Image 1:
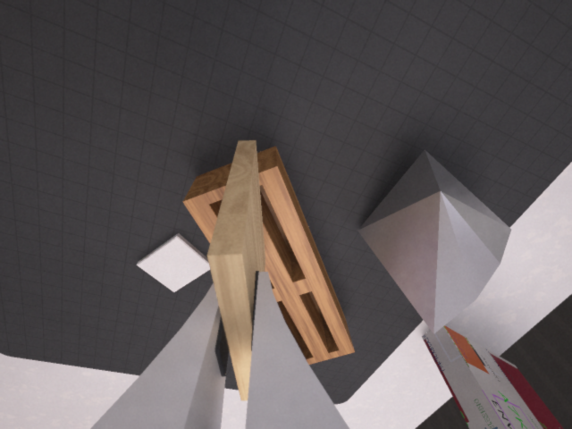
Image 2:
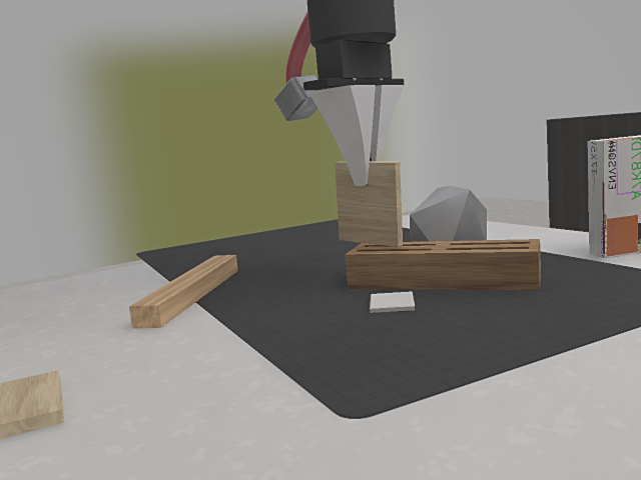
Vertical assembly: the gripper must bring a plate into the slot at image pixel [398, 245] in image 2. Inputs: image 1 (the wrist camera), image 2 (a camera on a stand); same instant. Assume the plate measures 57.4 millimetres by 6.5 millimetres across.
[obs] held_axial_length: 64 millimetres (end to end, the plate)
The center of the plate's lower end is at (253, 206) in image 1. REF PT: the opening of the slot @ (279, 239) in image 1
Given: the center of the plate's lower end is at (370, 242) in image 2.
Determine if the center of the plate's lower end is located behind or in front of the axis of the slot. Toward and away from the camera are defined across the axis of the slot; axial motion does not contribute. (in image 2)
Behind

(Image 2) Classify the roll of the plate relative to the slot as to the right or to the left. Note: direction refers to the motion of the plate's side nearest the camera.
Left

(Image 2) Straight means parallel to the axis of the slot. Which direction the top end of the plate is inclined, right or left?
It is inclined to the right.

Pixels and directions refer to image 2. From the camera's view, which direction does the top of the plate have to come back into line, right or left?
Left
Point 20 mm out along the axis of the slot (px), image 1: (280, 267)
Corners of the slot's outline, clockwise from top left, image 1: (246, 190), (262, 184), (305, 278), (292, 282)
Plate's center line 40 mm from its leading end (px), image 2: (367, 193)
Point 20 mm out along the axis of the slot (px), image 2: (397, 220)
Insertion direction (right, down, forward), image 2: [0.09, 0.98, 0.18]
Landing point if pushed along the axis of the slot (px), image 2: (370, 246)
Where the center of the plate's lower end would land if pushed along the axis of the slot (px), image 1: (253, 202)
